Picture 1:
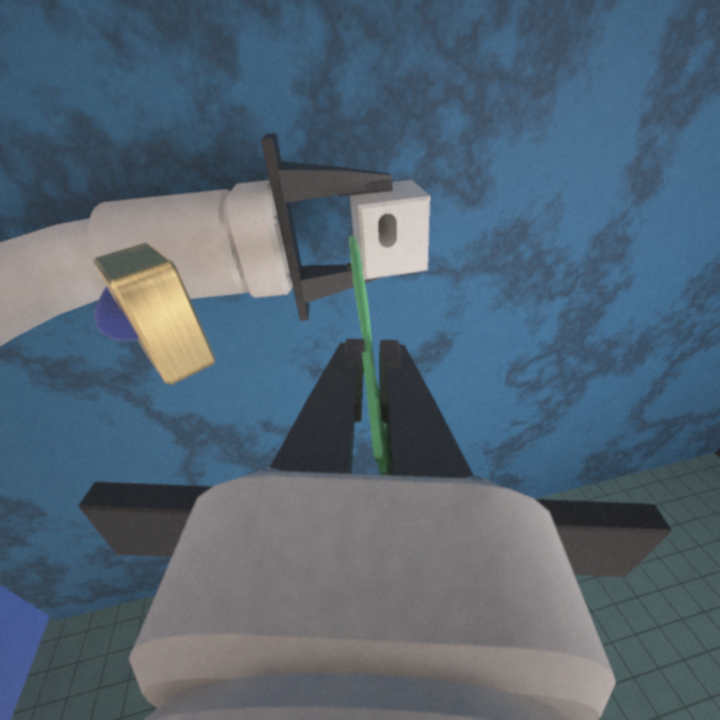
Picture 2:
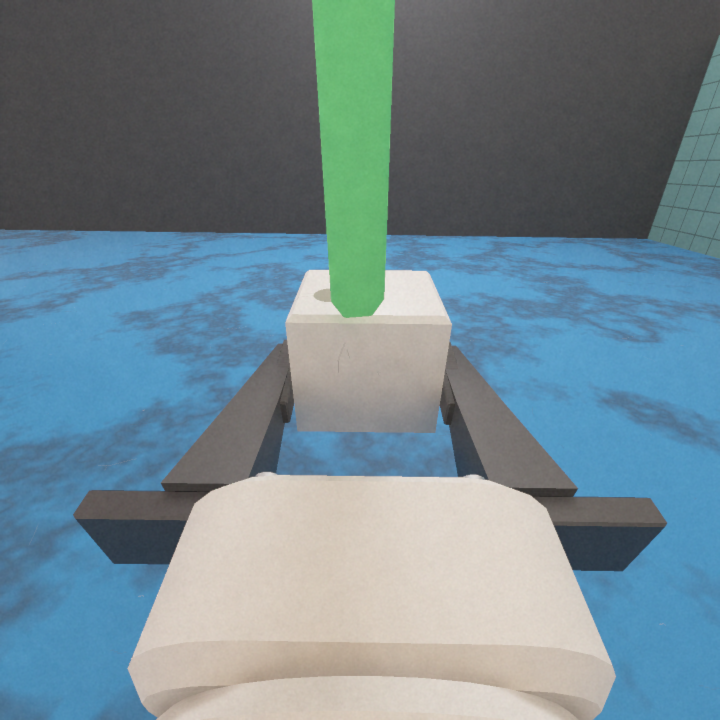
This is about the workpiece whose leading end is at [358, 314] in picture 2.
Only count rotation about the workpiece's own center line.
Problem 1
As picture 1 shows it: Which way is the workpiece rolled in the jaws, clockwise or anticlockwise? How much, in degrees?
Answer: 14° anticlockwise
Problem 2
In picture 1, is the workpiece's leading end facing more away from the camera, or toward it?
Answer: away
